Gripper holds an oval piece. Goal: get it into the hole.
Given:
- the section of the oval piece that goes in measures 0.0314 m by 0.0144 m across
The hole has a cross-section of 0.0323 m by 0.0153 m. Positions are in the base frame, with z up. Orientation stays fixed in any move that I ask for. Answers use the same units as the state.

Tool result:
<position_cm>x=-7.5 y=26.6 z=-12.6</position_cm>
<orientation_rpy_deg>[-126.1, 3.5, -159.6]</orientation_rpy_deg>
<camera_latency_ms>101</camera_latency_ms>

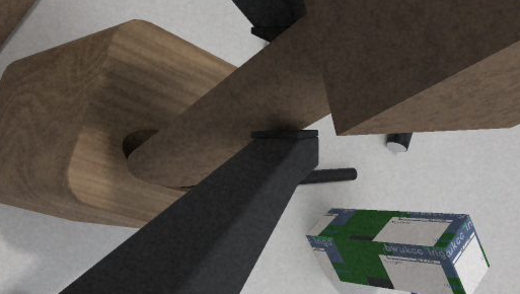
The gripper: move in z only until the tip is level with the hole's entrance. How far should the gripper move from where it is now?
x=0.0 y=0.0 z=-1.0
